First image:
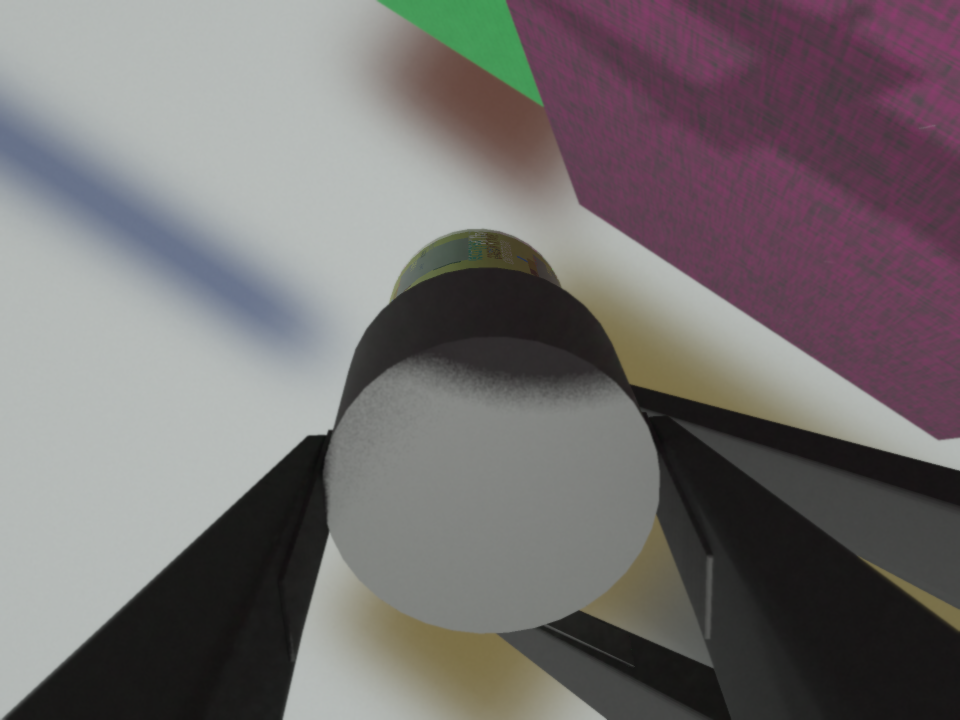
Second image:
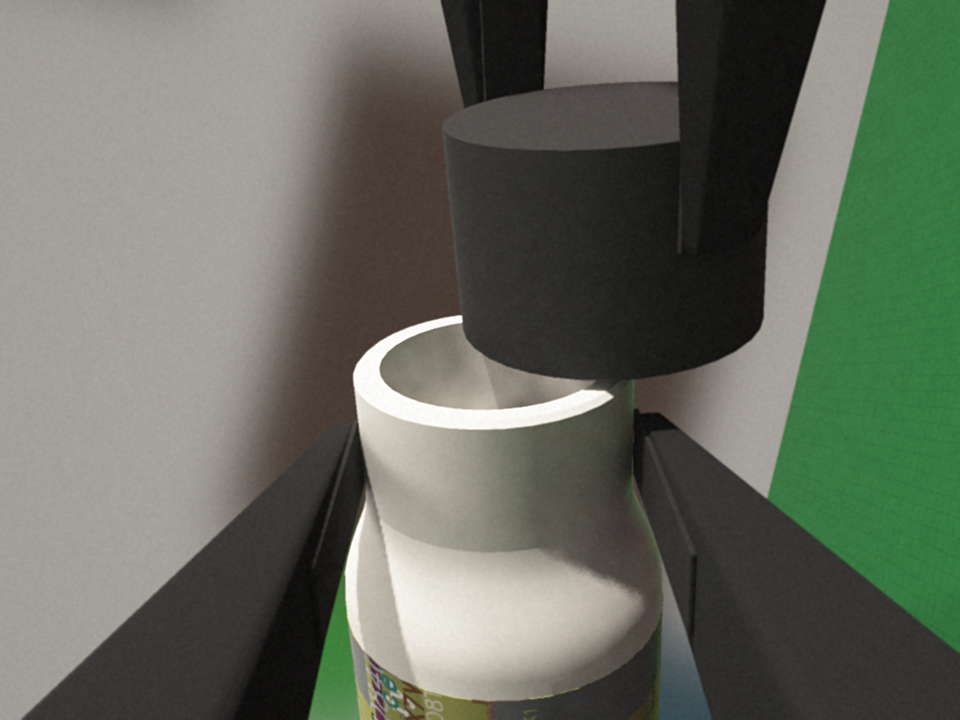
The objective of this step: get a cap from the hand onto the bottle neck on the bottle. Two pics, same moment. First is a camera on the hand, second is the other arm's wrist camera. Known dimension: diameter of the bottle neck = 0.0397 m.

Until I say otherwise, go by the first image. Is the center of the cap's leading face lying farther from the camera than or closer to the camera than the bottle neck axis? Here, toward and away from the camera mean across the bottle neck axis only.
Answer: Closer
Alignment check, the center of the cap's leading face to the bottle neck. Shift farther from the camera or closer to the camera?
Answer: Farther
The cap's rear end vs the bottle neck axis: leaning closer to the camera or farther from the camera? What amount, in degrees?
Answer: 2.8 degrees farther
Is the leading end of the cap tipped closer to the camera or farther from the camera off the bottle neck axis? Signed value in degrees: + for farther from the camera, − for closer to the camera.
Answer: -2.8
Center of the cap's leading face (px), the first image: (484, 399)
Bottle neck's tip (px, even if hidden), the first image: (485, 505)
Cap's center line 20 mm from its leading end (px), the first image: (489, 458)
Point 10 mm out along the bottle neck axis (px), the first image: (487, 534)
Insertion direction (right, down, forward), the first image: [-0.01, -0.33, 0.94]
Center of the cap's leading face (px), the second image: (609, 315)
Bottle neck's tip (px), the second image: (493, 359)
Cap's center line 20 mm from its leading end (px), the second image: (605, 184)
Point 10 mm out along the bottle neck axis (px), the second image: (490, 293)
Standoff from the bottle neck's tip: 2 mm
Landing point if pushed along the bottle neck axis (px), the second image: (609, 329)
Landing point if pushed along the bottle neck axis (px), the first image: (484, 394)
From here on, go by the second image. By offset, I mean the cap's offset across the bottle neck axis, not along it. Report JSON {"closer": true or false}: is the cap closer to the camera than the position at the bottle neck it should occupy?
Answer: {"closer": false}
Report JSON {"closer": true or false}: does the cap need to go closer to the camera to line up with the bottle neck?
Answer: {"closer": true}
